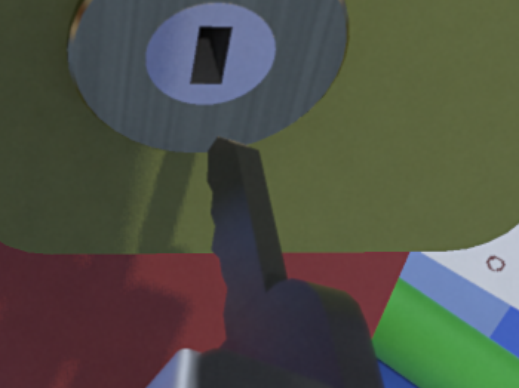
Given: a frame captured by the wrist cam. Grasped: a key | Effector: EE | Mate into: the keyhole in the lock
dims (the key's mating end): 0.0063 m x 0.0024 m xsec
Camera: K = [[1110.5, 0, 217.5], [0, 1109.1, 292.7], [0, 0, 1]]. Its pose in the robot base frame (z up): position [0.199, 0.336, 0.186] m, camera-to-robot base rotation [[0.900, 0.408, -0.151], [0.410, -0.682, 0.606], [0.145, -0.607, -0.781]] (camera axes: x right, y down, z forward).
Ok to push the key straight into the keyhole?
No. Twist the key 20.5 degrees counterclockwise, as seen from its tail end. Then push it straight in.
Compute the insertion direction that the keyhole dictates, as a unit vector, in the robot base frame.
[-0.53, 0.85, 0.00]
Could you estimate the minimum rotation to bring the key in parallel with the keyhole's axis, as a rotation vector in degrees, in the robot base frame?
[2, 1, 0]
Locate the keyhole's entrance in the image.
[210, 55]
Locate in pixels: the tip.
[224, 147]
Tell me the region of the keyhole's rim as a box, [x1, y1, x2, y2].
[189, 25, 232, 84]
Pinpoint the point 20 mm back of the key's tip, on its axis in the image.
[259, 328]
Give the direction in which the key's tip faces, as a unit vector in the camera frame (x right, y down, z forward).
[-0.13, -0.77, 0.62]
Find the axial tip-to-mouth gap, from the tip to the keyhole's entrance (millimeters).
11.9 mm
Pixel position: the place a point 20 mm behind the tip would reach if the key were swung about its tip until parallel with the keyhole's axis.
[258, 333]
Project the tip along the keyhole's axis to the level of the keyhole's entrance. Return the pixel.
[207, 56]
